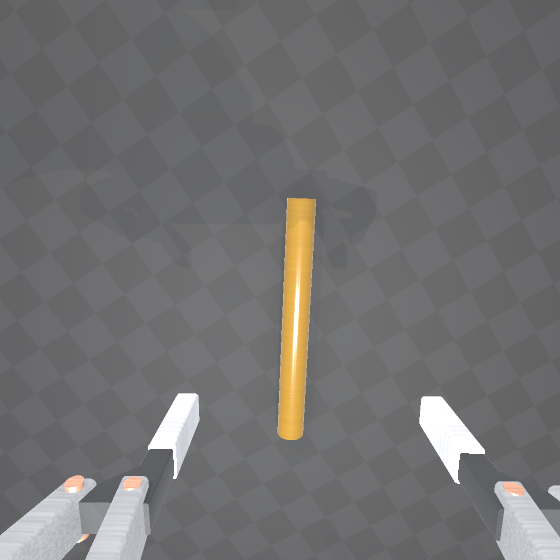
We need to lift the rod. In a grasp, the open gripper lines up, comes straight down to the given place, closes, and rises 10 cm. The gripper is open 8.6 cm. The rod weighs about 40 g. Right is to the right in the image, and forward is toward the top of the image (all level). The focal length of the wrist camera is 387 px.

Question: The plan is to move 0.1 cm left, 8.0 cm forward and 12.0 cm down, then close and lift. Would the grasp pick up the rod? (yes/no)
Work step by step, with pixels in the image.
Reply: Open fingertips: (232, 200) and (364, 201)
Their height above the table: 0.4 cm
Way in: clear.
The fingers overlap it by 1.5 cm from their tips.
Width at the pads: 1.8 cm
Once gripped, the pads press on it head-on.
Weight: about 40 g
Center of mass: (295, 322), 8.1 cm horizontally from the middle of where it's gripped
The pads can hold that.
Answer: yes
